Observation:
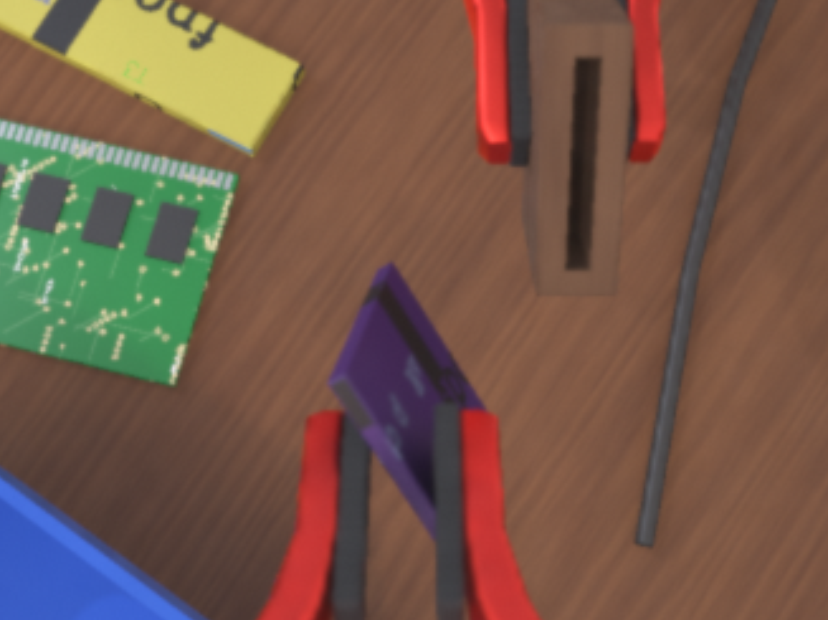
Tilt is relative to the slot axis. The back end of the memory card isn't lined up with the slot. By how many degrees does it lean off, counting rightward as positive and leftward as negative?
-7°
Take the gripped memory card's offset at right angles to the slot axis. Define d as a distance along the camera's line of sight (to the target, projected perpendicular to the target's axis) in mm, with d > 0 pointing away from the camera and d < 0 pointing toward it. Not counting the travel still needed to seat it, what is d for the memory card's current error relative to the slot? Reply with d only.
18.3
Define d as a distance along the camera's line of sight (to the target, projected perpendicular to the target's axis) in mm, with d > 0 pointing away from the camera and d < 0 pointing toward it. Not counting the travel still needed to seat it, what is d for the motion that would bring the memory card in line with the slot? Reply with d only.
-18.3
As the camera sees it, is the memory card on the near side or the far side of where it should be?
the far side
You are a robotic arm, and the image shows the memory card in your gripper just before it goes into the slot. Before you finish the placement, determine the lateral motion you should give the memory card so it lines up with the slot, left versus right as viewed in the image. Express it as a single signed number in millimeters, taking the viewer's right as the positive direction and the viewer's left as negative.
+19.6 mm
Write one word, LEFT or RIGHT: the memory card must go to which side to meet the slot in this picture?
RIGHT
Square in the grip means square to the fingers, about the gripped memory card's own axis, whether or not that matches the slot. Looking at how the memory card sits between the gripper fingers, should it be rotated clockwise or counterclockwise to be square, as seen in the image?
Clockwise
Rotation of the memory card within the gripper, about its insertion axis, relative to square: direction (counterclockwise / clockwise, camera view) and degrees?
counterclockwise, 31°
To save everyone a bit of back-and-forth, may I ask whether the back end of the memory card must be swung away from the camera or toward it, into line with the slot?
Away
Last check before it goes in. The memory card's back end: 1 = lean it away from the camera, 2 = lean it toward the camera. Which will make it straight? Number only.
1
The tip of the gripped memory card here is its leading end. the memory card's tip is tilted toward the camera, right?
no
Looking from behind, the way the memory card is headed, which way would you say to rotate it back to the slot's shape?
Clockwise.
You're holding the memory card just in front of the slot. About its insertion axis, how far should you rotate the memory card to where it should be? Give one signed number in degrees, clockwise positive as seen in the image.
+31°
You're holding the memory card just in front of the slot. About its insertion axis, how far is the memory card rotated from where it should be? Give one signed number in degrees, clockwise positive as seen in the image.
-31°
